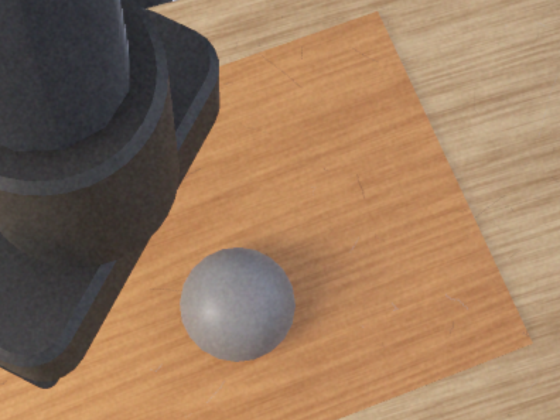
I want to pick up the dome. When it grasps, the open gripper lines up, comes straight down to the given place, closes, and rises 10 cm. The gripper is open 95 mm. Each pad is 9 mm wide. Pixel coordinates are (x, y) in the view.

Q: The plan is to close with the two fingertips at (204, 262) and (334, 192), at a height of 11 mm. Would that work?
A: No
